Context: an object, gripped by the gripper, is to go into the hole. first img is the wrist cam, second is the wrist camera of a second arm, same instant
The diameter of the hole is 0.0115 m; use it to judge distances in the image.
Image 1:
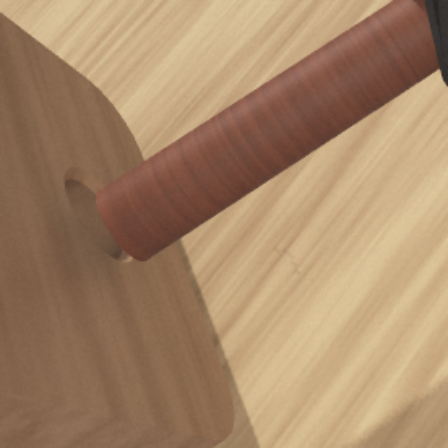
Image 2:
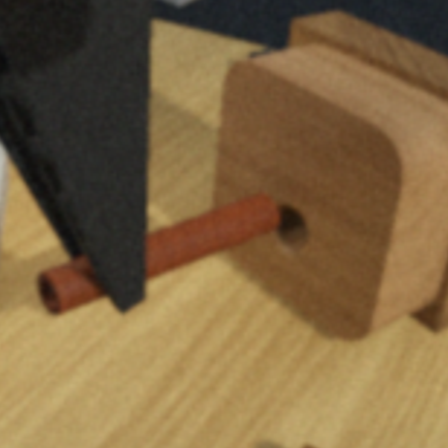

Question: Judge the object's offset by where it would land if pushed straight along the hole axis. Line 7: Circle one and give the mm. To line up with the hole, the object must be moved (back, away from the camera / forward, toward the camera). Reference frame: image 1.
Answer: Back, away from the camera, 6 mm
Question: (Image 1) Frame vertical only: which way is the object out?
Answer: Toward the bottom
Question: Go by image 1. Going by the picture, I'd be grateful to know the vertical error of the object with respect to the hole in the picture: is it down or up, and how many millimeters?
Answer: Down, 3 mm
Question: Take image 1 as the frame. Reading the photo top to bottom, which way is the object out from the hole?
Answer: Toward the bottom
